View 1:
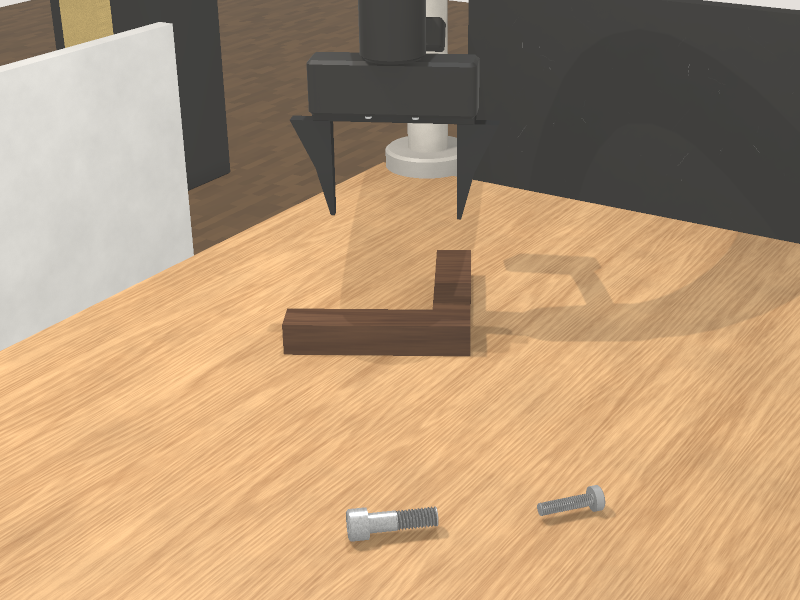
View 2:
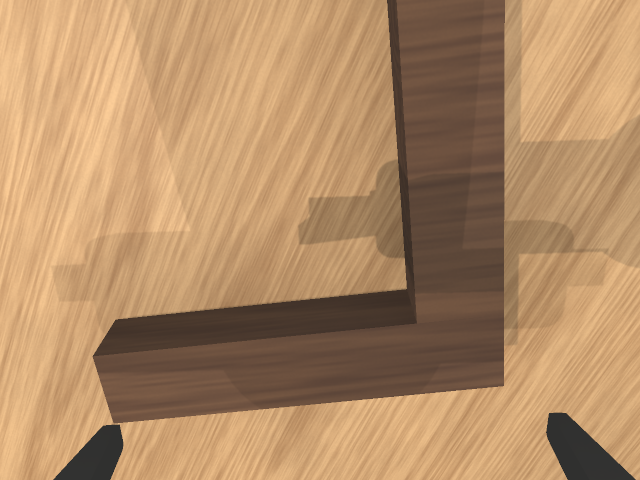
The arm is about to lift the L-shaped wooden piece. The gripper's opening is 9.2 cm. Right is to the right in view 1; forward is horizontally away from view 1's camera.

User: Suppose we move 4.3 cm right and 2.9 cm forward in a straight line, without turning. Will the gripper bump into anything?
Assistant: No.
